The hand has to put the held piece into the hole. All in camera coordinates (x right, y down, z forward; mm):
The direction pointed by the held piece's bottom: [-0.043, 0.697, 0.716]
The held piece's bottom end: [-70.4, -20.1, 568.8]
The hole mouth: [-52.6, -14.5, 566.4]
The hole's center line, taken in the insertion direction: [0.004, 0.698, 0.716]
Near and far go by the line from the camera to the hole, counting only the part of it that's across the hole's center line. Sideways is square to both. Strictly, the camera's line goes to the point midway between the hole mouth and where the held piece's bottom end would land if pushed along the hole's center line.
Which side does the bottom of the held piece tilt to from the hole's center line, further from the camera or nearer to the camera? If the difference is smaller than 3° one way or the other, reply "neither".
neither
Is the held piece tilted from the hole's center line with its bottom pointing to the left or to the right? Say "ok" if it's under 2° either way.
left
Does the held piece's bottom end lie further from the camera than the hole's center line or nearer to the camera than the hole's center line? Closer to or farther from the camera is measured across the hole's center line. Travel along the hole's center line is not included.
further
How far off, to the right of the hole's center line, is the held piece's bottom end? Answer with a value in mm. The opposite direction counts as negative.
-16.8
